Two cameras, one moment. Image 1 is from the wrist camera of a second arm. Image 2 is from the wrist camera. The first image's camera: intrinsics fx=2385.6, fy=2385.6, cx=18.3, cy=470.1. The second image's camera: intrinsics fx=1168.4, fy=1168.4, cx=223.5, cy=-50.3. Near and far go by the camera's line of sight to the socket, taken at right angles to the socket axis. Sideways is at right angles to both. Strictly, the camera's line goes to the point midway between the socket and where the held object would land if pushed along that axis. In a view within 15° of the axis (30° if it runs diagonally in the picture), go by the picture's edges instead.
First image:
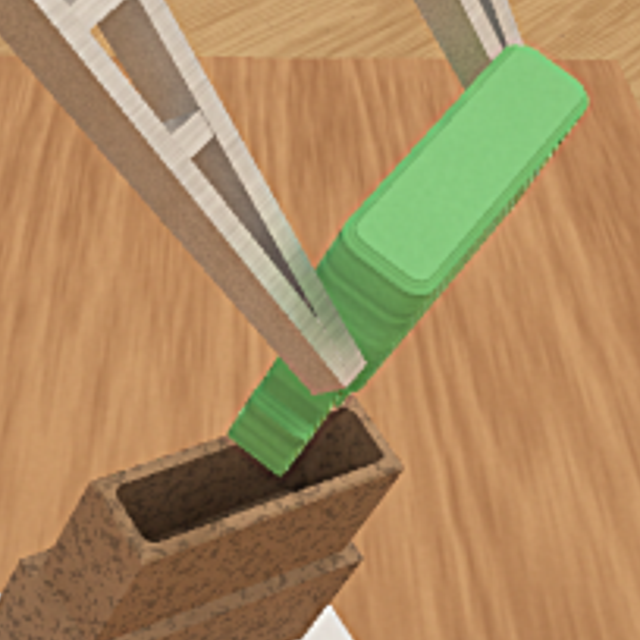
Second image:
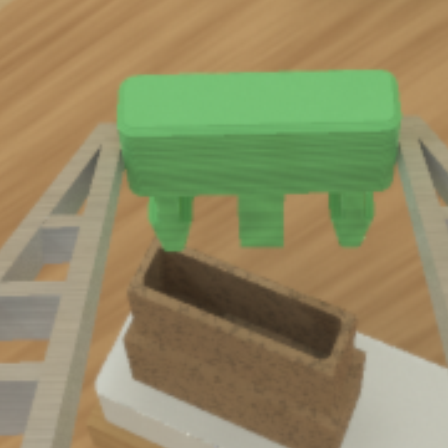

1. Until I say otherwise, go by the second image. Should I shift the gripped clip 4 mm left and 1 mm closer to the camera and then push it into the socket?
Not yet. Roll the gripped clip 24.5° clockwise, as seen from its rear end. Then make that move, and push it straight in.
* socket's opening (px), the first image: (252, 473)
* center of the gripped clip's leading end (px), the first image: (324, 371)
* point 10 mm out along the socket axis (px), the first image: (283, 425)
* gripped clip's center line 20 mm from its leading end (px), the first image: (402, 260)
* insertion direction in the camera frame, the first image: [-0.28, 0.55, 0.79]
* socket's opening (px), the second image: (240, 301)
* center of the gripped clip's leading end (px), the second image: (261, 228)
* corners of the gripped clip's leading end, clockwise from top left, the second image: (164, 210), (357, 206), (361, 247), (163, 251)
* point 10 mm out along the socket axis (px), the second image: (239, 276)
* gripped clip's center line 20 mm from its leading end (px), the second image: (259, 162)
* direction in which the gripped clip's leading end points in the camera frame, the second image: [0.04, 0.67, 0.74]
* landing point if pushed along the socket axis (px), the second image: (263, 296)
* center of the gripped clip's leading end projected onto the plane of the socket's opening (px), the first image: (241, 497)
